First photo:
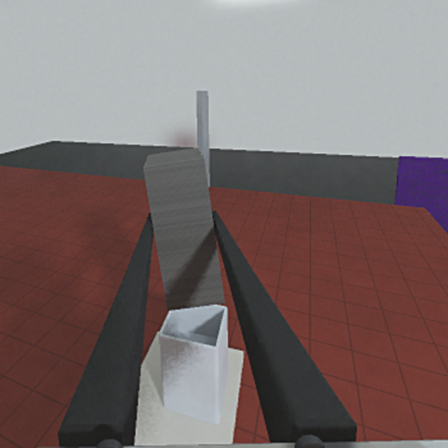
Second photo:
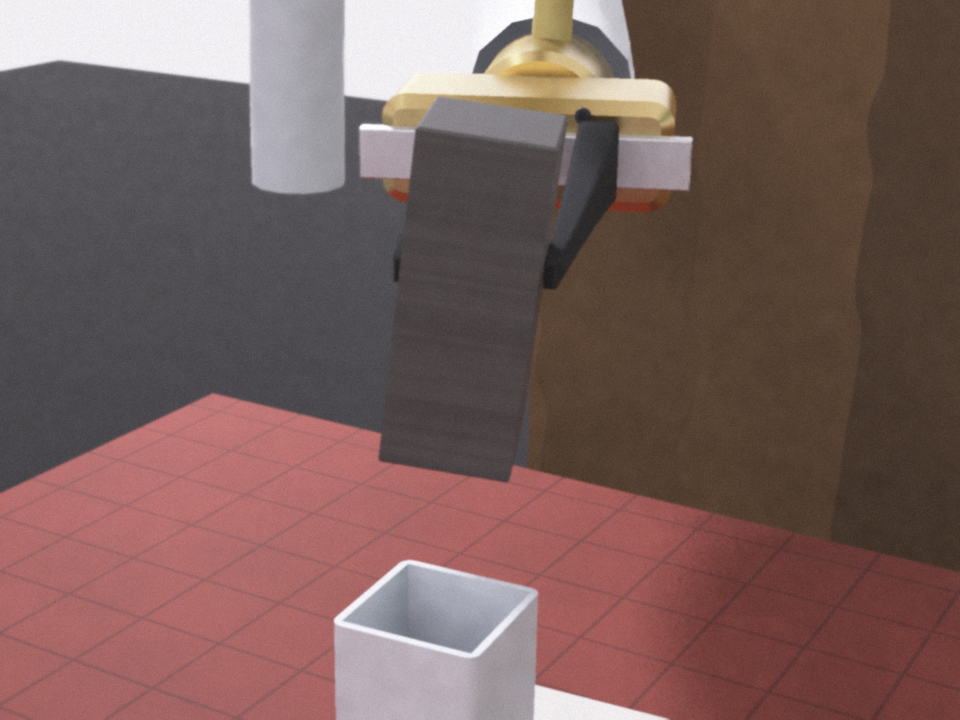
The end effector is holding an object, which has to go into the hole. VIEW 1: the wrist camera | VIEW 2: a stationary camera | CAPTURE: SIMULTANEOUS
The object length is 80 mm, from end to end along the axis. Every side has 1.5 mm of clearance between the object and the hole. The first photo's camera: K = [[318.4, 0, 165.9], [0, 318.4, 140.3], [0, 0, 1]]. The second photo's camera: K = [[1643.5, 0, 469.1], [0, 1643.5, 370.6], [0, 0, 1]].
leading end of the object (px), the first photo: [194, 290]
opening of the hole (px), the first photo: [194, 320]
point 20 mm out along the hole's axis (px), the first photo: [194, 293]
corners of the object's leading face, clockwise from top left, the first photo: [169, 279], [216, 273], [223, 303], [168, 310]
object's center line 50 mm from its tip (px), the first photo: [181, 208]
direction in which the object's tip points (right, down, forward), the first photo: [0.16, 0.98, 0.14]
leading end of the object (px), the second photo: [452, 445]
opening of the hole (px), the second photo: [437, 606]
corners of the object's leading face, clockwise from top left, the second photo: [401, 411], [518, 430], [506, 482], [381, 461]
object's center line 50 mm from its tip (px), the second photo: [477, 249]
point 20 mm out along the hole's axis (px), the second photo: [438, 529]
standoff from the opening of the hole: 34 mm
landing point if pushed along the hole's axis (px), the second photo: [450, 573]
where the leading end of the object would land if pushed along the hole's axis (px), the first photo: [195, 341]

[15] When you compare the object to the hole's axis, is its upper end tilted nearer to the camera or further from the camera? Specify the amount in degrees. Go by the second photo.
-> nearer, 3 deg

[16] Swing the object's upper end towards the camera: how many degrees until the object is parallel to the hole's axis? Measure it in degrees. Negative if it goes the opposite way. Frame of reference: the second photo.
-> -3

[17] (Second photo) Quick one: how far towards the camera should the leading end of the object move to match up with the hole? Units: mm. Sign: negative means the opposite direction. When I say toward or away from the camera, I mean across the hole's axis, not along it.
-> 17

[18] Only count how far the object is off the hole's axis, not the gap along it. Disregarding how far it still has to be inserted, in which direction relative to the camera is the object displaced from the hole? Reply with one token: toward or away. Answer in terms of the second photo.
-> away

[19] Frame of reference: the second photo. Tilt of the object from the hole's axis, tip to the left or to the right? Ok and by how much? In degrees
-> left, 6 deg

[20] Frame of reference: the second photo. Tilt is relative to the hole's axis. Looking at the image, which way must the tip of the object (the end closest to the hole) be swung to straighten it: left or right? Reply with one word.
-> right

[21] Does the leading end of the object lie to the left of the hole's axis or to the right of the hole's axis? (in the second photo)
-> right

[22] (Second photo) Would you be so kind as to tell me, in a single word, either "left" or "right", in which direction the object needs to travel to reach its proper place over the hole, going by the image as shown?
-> left

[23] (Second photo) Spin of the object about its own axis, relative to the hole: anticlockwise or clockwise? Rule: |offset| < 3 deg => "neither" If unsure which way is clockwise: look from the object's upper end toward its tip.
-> anticlockwise

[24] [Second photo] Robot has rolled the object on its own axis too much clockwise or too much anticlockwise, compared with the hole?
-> anticlockwise

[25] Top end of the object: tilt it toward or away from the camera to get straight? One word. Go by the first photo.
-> toward

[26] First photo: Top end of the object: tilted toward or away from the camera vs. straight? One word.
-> away
